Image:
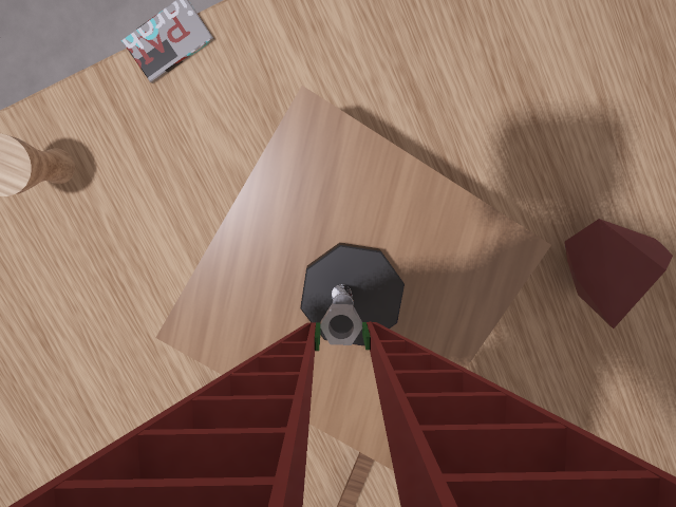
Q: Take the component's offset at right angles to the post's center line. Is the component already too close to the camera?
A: No
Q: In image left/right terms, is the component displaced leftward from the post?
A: Yes
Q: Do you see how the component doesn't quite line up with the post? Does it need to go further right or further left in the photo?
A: It needs to go further right.
